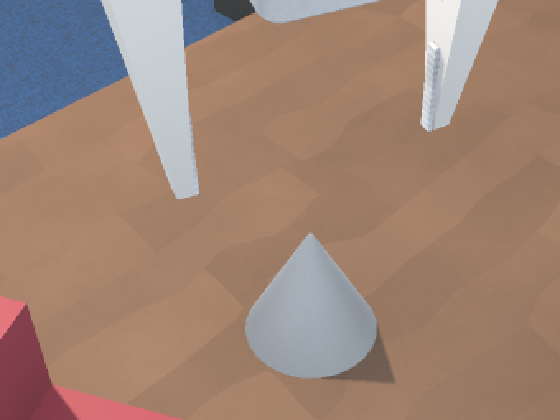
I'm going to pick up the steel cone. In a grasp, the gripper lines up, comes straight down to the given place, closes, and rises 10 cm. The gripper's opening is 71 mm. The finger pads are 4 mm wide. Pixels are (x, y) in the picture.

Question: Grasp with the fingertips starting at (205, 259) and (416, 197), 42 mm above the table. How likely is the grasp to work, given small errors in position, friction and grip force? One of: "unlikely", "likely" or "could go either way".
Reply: unlikely
